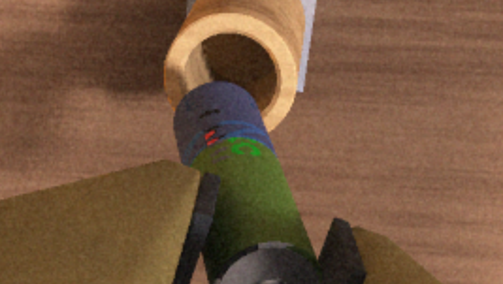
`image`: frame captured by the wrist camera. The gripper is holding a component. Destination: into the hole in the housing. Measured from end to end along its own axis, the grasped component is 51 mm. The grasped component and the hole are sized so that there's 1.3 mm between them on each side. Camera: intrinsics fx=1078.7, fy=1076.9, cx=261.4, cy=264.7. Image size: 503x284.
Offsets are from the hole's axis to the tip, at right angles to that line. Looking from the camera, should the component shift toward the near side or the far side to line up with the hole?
Near side

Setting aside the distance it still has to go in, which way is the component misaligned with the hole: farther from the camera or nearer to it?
Farther

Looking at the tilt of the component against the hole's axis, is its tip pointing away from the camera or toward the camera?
toward

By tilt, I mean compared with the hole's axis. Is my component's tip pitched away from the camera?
No.
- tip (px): [216, 121]
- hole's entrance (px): [229, 80]
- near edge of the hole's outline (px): [244, 36]
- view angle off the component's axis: 26°
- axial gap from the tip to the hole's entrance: 20.1 mm
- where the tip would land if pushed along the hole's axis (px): [228, 84]
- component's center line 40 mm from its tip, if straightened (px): [182, 221]
